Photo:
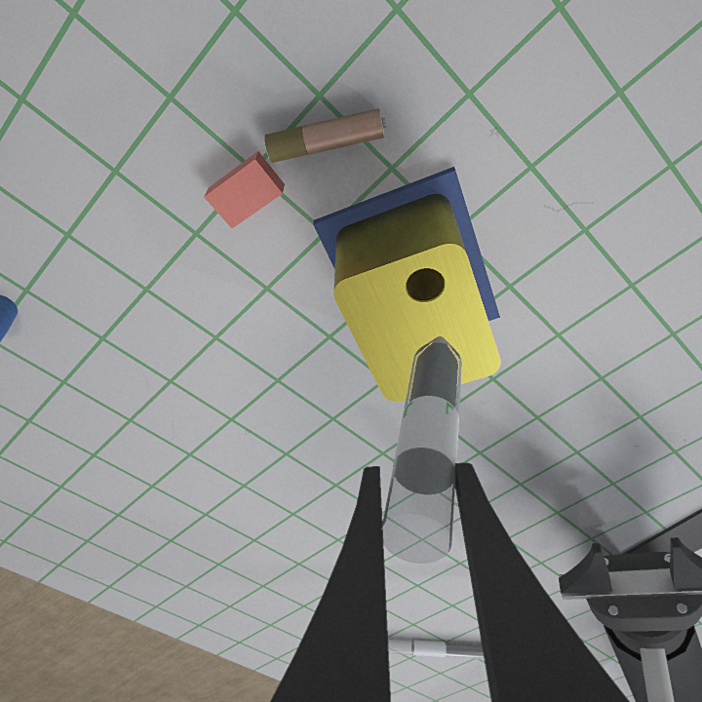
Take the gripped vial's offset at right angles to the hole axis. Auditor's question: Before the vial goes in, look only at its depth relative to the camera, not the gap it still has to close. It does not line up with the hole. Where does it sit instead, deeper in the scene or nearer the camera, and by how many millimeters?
Nearer the camera, 11 mm

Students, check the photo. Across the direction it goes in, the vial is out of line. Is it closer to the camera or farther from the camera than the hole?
Closer

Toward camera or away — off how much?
11 mm toward the camera.

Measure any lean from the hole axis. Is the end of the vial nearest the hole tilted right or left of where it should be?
right

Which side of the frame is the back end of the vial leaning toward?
Left

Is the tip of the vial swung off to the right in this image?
Yes.

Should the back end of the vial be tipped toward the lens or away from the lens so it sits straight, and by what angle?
Away from the lens, 8°

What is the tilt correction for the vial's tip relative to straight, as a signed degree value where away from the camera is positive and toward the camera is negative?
-8°
